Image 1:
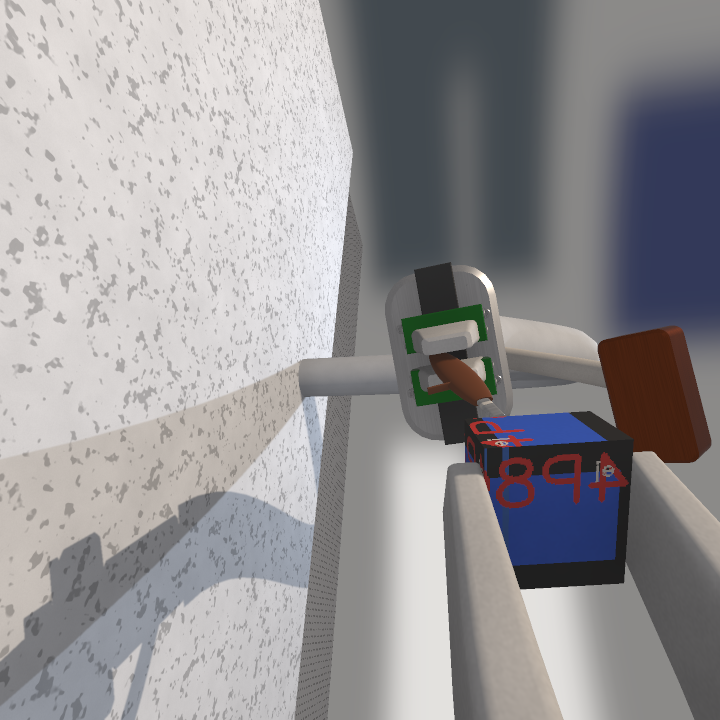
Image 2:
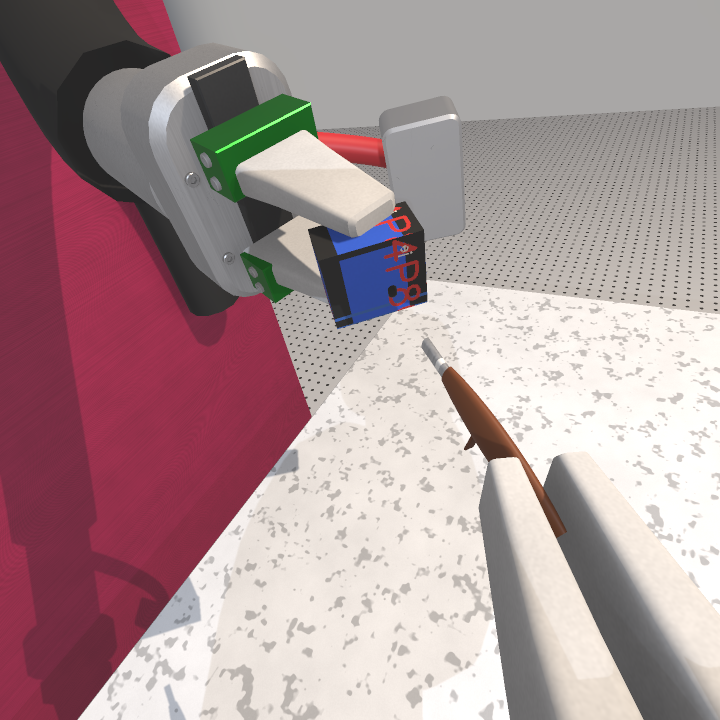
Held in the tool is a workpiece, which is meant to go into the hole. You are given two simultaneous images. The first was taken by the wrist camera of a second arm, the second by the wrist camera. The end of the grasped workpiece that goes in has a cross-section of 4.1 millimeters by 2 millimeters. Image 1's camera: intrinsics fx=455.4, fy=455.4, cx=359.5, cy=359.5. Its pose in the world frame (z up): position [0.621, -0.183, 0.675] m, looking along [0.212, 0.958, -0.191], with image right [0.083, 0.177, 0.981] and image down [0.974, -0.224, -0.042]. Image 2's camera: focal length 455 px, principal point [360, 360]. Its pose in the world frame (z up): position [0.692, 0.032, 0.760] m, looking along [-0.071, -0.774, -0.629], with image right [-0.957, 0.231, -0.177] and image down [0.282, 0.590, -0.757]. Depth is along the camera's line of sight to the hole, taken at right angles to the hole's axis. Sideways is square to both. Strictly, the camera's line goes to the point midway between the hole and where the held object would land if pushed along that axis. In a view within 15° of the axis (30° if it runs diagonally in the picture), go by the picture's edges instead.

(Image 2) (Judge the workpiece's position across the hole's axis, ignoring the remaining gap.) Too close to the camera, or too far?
Too close.
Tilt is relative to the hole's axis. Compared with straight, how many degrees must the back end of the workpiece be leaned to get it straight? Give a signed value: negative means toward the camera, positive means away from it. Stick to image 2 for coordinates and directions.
-12°
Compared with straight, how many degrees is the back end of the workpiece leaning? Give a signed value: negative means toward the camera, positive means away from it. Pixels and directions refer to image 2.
+12°
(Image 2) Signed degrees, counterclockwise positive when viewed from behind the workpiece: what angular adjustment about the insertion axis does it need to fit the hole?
+8
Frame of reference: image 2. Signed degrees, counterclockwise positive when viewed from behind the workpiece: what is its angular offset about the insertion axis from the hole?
-8
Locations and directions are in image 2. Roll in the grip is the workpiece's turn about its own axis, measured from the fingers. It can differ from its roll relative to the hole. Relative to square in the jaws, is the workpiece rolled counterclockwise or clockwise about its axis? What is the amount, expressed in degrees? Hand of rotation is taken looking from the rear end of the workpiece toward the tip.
Clockwise, 4°
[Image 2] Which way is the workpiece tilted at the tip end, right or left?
Left
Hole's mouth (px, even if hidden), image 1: [504, 463]
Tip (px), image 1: [498, 417]
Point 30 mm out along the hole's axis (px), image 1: [471, 417]
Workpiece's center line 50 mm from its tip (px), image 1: [437, 355]
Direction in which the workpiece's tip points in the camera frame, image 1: [0.19, 0.36, -0.91]
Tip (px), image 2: [425, 342]
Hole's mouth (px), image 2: [392, 291]
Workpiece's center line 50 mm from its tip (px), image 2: [554, 531]
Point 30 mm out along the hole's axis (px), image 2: [427, 362]
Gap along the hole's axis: 29.7 mm
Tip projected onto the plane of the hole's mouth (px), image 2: [389, 272]
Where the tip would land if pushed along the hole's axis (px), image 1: [538, 462]
